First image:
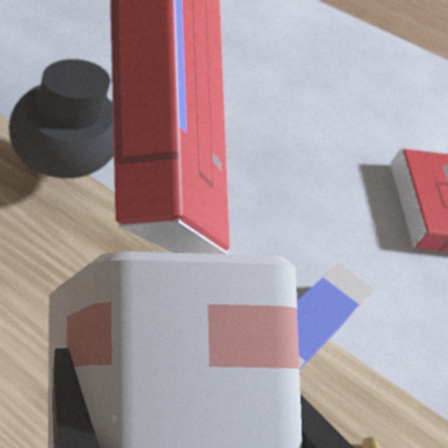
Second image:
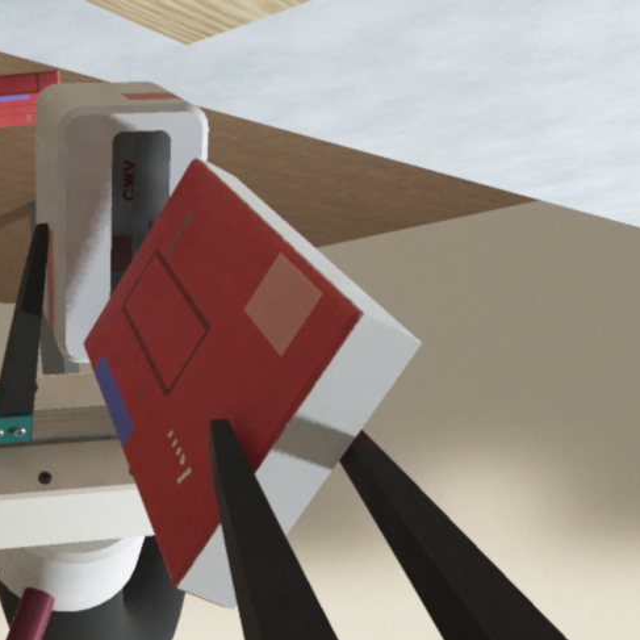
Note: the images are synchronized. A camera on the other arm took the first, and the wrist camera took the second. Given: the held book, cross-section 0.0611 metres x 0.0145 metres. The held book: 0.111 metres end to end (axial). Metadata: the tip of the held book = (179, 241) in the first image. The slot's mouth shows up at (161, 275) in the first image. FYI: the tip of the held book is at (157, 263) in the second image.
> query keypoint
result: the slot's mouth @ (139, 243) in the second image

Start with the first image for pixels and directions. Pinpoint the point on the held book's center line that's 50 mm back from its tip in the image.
(172, 38)

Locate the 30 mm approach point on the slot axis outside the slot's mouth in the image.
(160, 154)

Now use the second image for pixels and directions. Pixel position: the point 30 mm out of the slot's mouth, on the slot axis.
(166, 276)

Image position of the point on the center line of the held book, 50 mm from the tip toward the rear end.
(203, 335)

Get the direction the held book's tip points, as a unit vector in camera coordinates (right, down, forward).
[-0.13, -0.39, 0.91]

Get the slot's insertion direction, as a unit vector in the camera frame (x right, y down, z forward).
[-0.15, -0.36, 0.92]

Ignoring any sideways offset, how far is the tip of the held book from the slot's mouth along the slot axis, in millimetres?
7.7 mm

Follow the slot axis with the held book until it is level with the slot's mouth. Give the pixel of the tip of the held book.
(150, 255)

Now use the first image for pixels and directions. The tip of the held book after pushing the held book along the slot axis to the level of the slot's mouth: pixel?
(180, 274)

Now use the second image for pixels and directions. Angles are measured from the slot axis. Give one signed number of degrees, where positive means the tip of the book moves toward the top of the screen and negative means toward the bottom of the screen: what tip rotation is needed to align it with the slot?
-2

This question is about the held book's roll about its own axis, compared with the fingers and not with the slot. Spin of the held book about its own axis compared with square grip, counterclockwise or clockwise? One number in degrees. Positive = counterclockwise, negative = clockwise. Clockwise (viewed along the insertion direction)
-29

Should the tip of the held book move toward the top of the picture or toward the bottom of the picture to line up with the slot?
Up

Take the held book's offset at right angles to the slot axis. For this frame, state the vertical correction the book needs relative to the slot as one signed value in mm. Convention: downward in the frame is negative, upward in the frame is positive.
+3.6 mm

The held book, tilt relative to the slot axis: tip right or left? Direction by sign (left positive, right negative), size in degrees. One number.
-2

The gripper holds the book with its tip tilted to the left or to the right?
The tip is tilted to the right.

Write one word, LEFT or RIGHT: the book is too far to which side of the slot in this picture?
RIGHT

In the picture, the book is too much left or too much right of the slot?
Too much right

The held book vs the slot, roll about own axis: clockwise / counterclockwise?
Clockwise

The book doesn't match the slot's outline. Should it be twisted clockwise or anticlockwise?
anticlockwise
